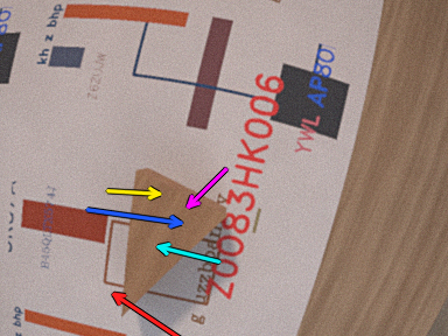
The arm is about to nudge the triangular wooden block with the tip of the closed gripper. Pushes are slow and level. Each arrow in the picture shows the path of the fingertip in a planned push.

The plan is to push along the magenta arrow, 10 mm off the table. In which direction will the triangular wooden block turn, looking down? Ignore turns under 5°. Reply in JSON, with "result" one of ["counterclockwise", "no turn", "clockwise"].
{"result": "no turn"}
